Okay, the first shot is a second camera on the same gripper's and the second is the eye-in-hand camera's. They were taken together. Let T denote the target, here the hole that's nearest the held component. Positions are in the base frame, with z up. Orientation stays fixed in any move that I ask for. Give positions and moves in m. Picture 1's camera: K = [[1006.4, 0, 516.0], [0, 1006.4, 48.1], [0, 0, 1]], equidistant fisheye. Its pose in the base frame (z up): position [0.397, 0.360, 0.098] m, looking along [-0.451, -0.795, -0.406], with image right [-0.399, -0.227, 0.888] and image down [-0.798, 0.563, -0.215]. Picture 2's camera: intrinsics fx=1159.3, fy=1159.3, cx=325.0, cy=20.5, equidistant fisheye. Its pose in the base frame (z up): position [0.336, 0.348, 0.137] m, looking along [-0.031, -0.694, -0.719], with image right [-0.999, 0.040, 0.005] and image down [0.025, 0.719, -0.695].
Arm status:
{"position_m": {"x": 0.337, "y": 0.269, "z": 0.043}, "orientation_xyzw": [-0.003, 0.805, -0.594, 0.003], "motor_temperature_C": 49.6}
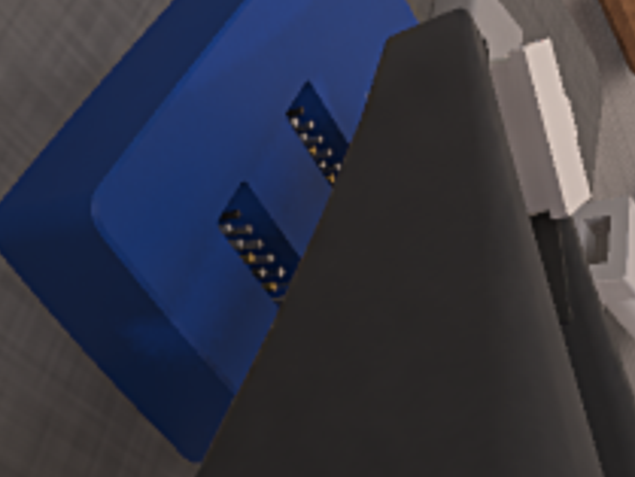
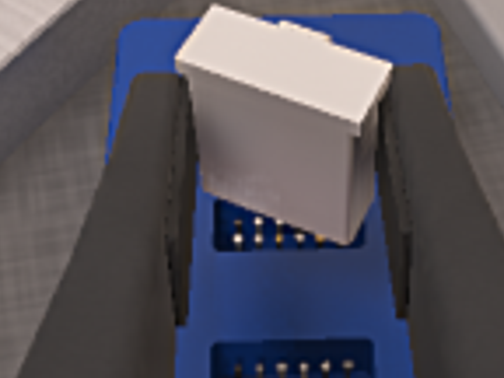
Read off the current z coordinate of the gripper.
0.043
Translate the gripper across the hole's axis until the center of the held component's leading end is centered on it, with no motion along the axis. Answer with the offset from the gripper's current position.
{"x": 0.000, "y": -0.005, "z": 0.000}
